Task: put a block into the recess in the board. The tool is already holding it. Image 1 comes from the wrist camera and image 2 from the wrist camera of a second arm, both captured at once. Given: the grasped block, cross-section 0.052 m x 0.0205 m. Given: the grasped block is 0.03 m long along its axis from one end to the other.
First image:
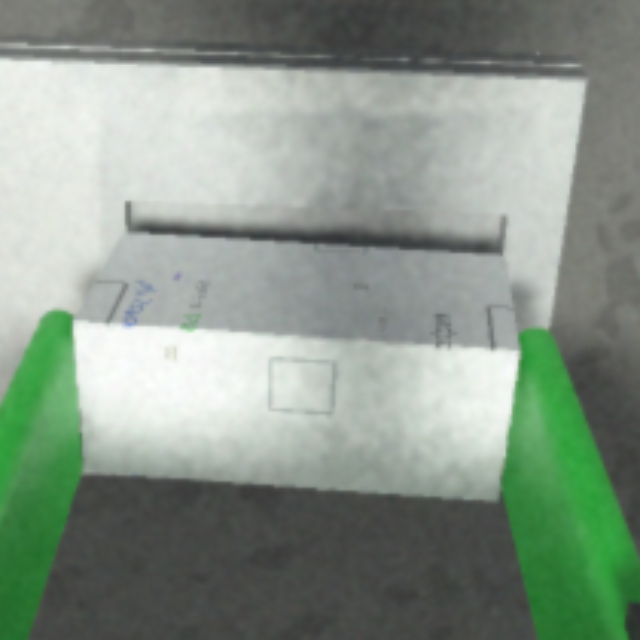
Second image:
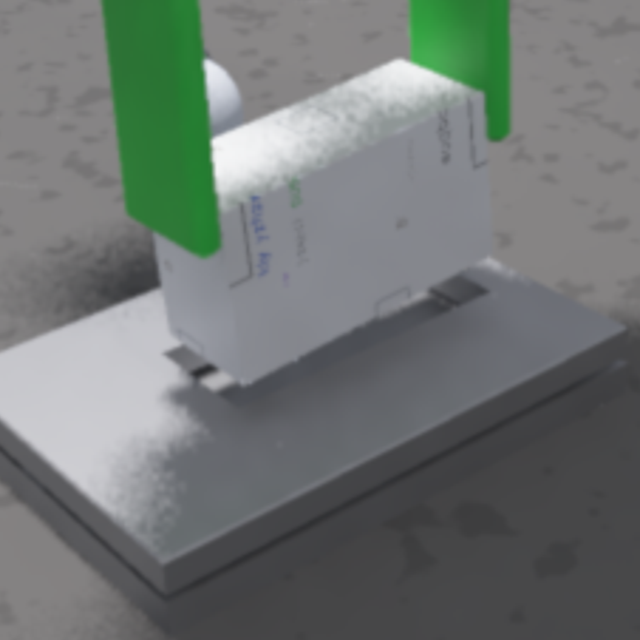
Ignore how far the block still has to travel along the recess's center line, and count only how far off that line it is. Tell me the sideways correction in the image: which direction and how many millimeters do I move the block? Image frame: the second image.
Left, 1.1 mm
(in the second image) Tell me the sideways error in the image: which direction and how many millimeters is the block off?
Right, 1.1 mm
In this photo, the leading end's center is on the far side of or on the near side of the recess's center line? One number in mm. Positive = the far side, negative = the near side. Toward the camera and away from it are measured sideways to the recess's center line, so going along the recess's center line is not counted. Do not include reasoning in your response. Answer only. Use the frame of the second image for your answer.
-2.0
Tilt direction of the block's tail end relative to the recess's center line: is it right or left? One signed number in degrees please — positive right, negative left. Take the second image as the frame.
-3
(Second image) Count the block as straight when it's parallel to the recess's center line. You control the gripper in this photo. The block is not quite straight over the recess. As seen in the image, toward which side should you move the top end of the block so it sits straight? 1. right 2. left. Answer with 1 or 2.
1
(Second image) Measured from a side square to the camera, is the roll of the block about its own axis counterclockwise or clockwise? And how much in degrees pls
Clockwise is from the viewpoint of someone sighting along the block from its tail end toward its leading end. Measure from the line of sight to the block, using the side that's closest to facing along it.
35° counterclockwise
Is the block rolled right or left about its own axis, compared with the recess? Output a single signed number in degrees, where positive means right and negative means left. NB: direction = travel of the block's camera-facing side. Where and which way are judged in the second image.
0
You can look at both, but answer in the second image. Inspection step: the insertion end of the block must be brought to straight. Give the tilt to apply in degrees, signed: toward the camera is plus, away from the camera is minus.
2°
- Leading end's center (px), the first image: (309, 312)
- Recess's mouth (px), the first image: (313, 280)
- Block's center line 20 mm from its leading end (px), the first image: (298, 376)
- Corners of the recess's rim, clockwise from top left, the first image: (124, 200), (508, 214), (490, 356), (130, 342)
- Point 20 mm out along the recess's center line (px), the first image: (312, 339)
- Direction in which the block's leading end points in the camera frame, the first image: [0.09, -0.52, 0.85]
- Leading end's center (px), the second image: (335, 295)
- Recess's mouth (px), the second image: (329, 321)
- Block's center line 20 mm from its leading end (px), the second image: (322, 187)
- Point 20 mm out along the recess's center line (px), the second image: (324, 214)
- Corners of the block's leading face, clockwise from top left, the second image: (170, 335), (413, 215), (493, 255), (244, 387)
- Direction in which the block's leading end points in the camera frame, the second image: [0.11, 0.89, 0.45]
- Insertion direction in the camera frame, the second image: [0.06, 0.91, 0.41]
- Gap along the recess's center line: 6.2 mm
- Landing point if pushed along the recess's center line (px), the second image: (336, 327)
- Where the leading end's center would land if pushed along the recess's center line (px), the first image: (310, 295)
